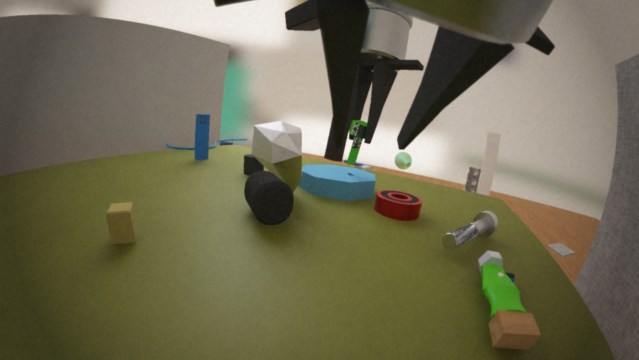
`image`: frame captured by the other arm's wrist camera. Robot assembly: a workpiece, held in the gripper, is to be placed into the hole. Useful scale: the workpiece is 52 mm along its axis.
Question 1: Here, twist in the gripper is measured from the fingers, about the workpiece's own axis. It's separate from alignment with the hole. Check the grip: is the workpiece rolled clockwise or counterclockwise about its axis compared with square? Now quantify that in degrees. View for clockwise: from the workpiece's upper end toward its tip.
Can't tell exactly from this view: probably between 0.0° and 43.0° counterclockwise. A closer look or another angle would help.
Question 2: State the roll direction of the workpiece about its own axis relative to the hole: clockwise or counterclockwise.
clockwise
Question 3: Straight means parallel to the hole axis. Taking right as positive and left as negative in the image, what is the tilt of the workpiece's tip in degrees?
-9.2°
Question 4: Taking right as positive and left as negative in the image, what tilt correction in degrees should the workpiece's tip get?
9.2°
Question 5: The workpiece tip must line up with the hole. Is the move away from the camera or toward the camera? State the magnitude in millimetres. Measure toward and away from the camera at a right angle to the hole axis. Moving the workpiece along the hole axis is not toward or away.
Unclear from this view: probably between 10 mm toward and 16 mm away. A closer look or another angle would help.
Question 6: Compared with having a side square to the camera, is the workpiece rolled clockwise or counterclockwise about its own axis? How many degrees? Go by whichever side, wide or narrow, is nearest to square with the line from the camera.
Unclear from this view: probably between 49.0° clockwise and 5.0° clockwise. A closer look or another angle would help.
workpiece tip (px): (350, 163)
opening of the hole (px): (350, 174)
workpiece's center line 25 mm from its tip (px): (356, 144)
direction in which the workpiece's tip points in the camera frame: [-0.22, 0.86, 0.46]
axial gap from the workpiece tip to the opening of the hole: 12 mm
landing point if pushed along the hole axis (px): (349, 173)
